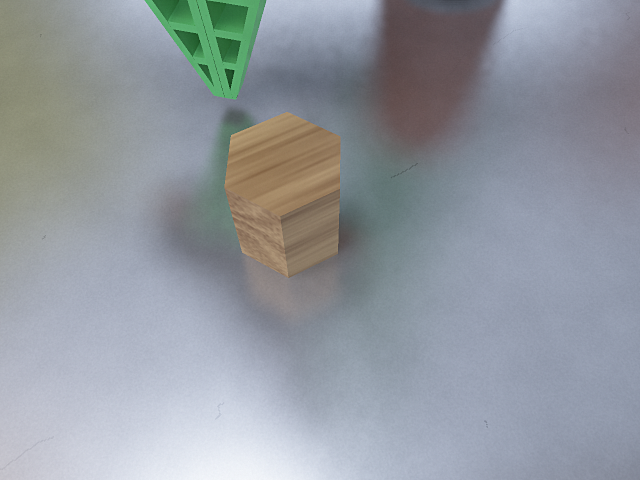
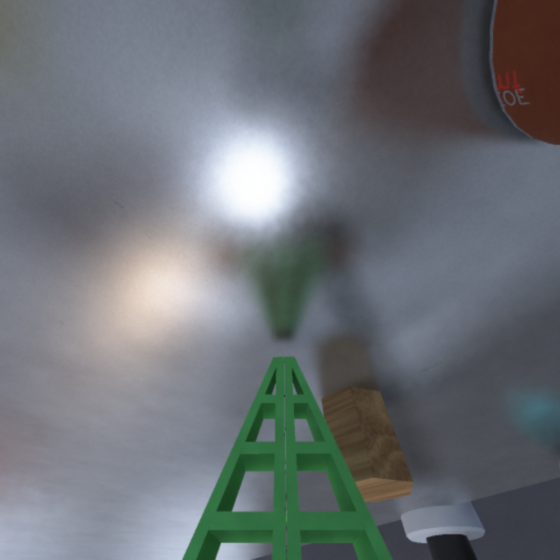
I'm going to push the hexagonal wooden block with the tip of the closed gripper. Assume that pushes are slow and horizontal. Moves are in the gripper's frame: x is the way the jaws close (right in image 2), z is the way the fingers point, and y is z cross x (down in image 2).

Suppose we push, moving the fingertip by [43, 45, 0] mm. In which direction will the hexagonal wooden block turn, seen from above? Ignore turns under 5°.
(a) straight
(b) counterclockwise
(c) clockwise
c
